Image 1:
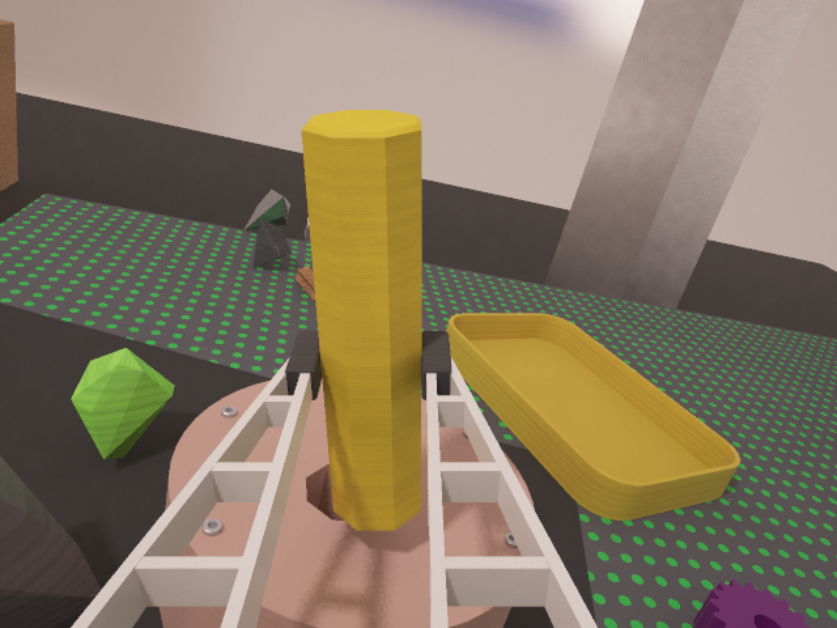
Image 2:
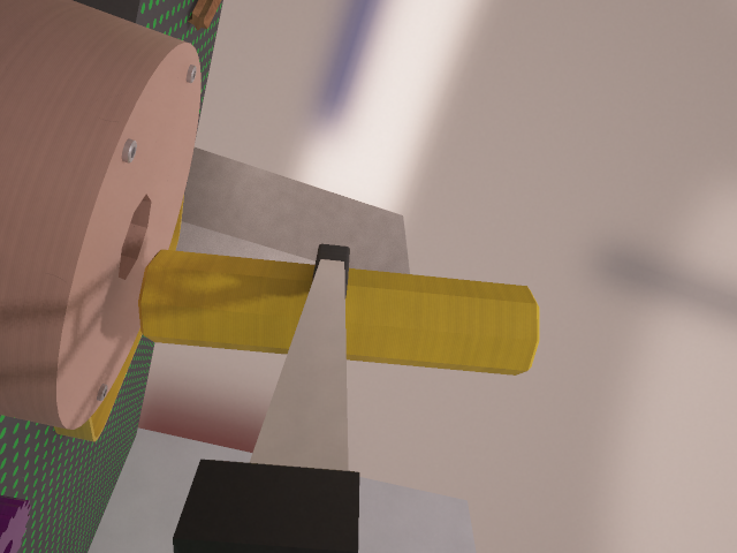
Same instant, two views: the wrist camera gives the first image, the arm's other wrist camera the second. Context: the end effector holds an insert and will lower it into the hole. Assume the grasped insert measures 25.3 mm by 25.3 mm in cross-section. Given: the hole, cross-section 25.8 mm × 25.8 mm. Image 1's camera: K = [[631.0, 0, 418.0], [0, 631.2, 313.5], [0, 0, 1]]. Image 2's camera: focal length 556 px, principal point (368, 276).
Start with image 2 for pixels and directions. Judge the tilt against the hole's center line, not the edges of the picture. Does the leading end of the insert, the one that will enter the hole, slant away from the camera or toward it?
away
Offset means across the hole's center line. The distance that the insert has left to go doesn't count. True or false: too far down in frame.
True
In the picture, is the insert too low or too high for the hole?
It's too low in the picture.
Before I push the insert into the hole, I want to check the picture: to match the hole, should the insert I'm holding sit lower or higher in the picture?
higher
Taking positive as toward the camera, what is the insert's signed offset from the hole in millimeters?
+7.4 mm
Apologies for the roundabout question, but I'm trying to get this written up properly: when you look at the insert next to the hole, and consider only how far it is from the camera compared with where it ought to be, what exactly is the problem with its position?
It's too close to the camera
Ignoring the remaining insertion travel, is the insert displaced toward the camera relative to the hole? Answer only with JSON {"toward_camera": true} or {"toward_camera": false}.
{"toward_camera": true}
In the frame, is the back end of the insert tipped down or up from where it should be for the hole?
up
